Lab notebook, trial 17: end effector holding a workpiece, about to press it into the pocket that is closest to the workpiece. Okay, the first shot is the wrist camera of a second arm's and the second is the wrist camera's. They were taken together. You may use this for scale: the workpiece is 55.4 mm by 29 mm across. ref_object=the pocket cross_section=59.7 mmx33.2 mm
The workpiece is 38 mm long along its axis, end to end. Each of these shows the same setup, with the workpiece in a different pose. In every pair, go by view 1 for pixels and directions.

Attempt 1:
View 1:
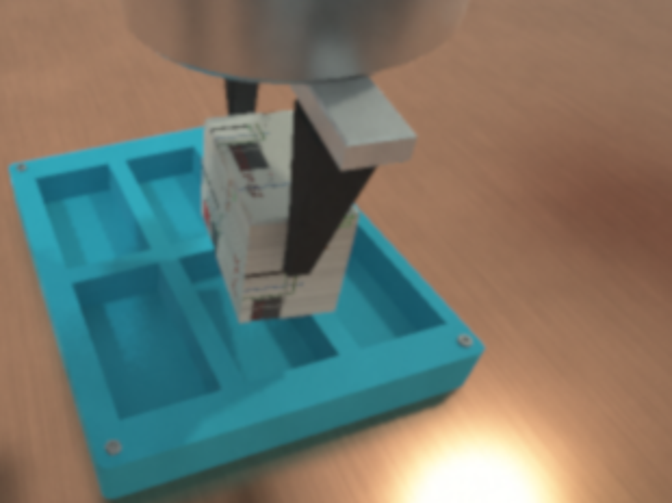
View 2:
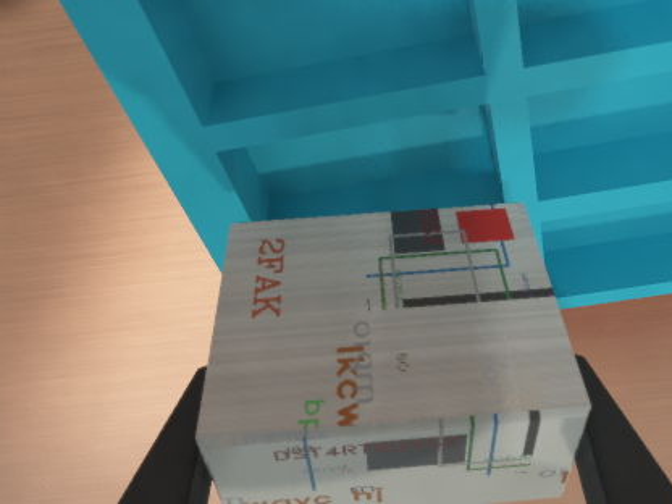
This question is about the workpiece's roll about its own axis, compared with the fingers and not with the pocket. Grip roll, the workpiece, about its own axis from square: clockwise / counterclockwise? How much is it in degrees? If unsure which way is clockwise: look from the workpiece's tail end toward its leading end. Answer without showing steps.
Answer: 0°
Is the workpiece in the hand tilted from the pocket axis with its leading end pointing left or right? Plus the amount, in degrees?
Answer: 1° right
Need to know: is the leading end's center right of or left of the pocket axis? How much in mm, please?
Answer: 0.4 mm right
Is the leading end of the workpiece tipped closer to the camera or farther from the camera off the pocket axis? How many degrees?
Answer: 2° closer
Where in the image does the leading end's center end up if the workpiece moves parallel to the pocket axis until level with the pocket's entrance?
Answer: [254, 297]

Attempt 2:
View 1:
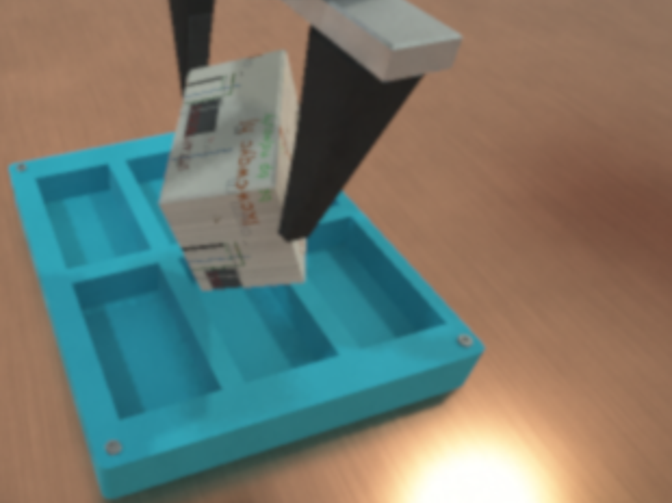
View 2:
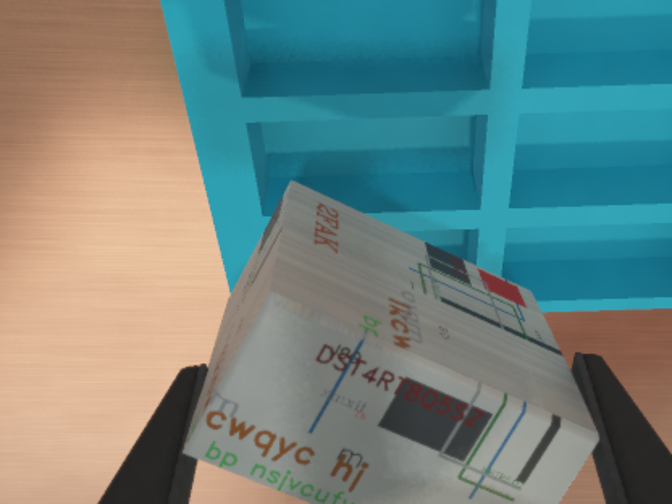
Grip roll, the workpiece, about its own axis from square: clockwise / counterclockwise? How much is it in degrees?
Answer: 30° clockwise
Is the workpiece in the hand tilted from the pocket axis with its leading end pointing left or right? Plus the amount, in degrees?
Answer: 19° right
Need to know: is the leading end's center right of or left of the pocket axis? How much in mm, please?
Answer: 2.3 mm left
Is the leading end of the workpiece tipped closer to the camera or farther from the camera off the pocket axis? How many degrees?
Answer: 9° farther
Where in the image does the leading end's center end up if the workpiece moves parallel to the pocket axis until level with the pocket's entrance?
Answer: [246, 299]

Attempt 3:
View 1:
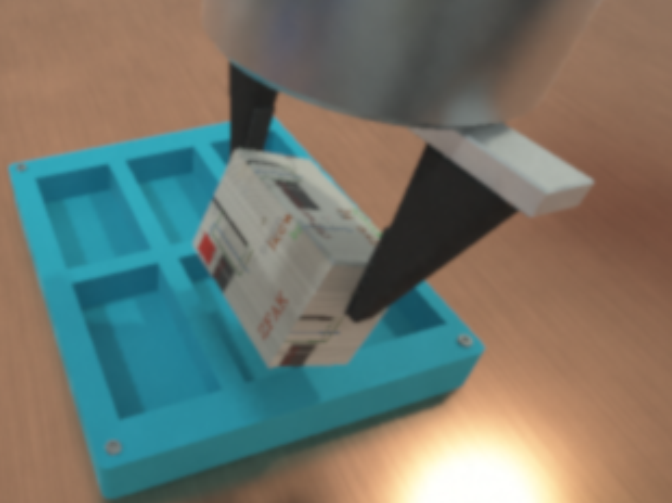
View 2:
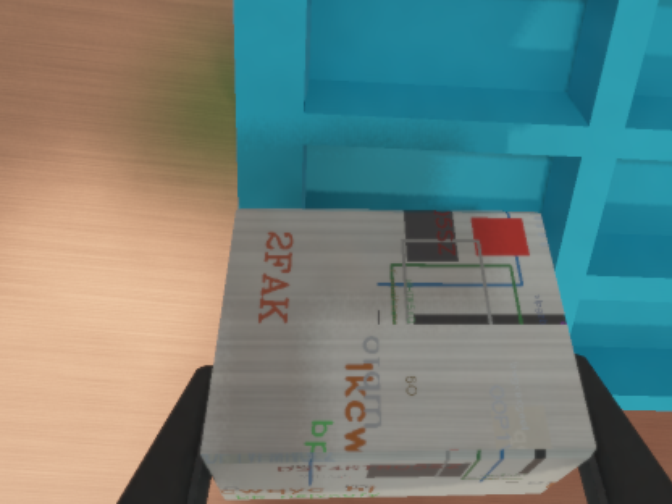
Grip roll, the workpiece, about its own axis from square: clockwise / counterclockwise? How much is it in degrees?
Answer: 6° clockwise
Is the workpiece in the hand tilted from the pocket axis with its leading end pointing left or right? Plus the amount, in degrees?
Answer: 16° left
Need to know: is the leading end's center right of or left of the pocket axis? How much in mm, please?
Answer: 3.4 mm right
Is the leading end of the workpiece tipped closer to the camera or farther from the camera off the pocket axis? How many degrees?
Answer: 13° closer
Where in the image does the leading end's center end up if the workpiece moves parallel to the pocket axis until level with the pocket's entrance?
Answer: [257, 331]

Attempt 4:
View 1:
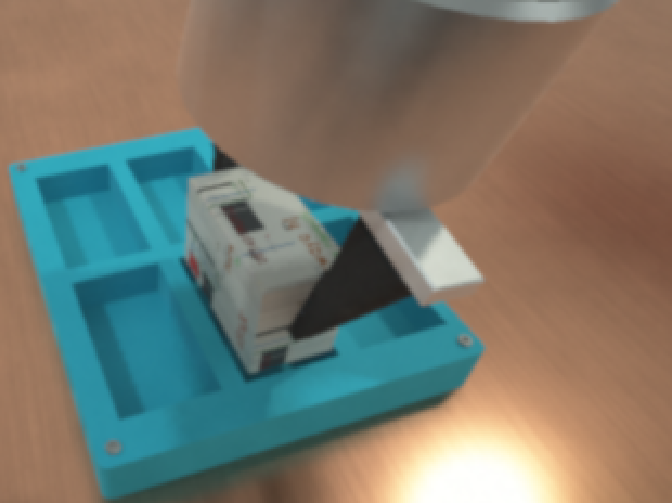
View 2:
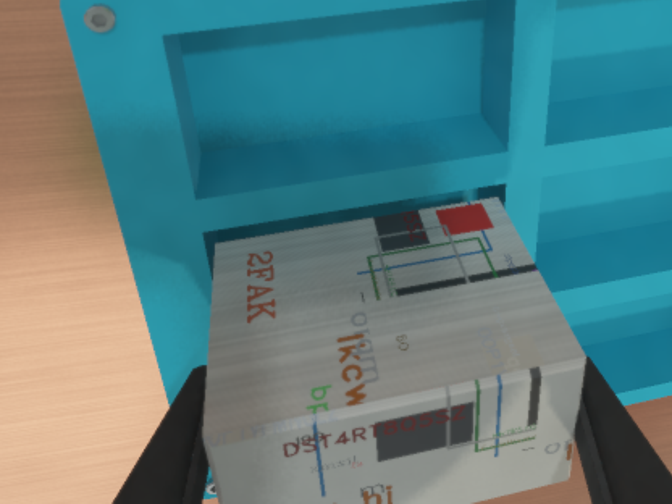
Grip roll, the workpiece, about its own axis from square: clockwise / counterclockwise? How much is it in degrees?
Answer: 1° counterclockwise
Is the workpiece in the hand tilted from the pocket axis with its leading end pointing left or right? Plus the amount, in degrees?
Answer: 0°
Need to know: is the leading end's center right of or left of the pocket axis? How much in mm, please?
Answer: 0.0 mm
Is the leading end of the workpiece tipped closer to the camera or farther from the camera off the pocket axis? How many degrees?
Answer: 0°
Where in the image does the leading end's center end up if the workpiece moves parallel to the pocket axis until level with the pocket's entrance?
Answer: [252, 302]

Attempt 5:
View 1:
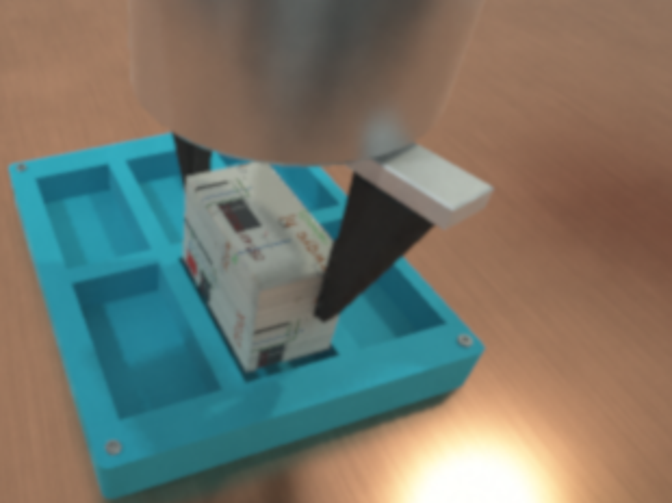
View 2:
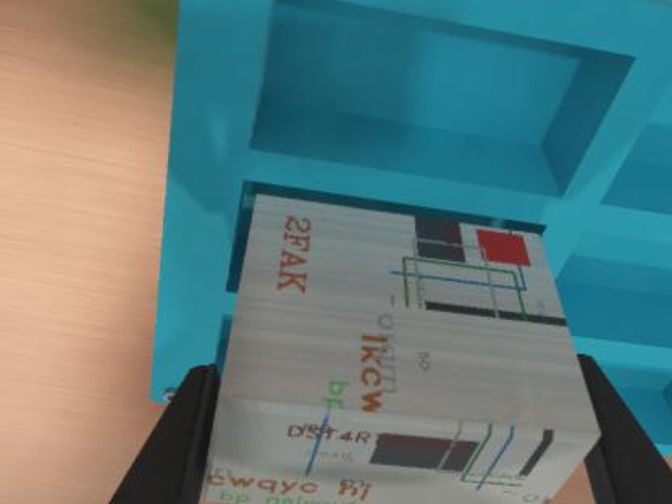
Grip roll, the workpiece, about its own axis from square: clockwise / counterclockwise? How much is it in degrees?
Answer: 15° clockwise
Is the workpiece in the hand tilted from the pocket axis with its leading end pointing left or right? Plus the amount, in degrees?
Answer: 0°
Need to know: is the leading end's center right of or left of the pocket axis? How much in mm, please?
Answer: 0.8 mm left
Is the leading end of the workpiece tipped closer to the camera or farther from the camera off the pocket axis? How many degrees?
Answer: 0°
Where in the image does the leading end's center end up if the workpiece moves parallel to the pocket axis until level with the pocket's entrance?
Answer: [250, 301]

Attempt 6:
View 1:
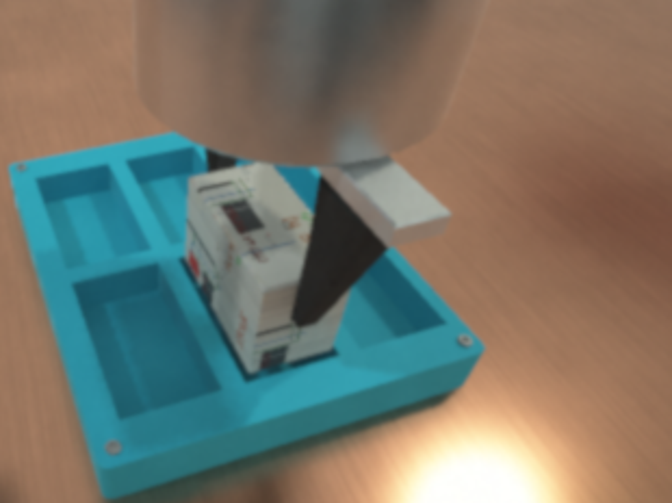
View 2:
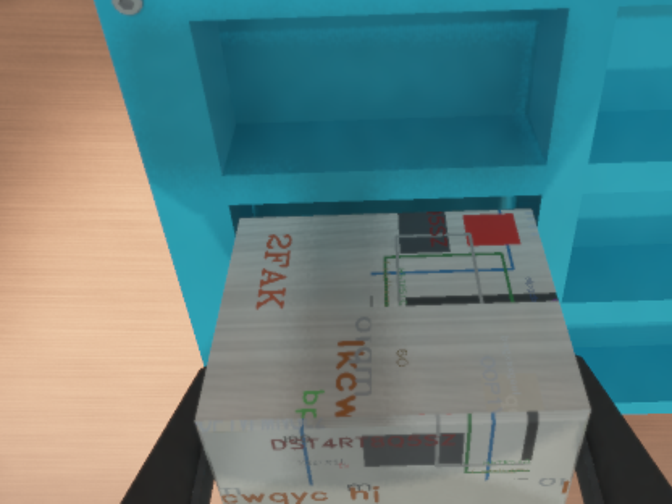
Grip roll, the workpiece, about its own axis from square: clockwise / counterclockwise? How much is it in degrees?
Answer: 0°
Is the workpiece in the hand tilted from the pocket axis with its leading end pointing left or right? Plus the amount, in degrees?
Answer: 0°
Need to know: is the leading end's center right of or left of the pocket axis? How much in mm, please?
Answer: 0.0 mm
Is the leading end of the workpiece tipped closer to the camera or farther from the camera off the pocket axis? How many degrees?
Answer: 0°
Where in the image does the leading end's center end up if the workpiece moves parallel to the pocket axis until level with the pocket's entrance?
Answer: [252, 302]
